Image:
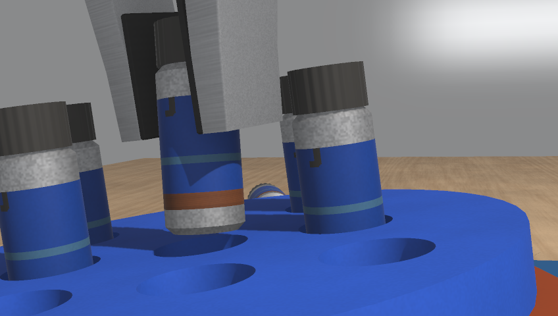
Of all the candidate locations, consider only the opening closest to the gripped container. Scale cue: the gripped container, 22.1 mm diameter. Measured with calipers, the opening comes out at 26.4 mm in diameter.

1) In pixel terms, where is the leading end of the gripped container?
(206, 231)
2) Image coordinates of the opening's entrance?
(200, 245)
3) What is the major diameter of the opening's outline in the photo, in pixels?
97 px
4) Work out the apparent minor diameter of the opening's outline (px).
17 px
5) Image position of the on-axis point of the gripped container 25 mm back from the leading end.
(199, 140)
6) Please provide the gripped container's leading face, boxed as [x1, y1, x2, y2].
[173, 227, 238, 235]
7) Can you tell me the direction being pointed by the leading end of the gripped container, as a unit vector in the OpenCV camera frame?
[0.07, 1.00, 0.00]
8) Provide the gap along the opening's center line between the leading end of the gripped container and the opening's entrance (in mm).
3.3 mm
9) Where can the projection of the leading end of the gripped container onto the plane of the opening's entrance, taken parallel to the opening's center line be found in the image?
(207, 242)
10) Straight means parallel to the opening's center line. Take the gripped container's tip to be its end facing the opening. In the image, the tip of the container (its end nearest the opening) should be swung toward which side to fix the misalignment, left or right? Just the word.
right
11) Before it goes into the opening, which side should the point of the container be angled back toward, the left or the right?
It should be angled back toward the right.
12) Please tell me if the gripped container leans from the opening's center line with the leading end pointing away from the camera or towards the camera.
Towards
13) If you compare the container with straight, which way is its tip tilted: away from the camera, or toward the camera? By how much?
Toward the camera, 4 degrees
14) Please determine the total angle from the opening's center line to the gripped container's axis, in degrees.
6°
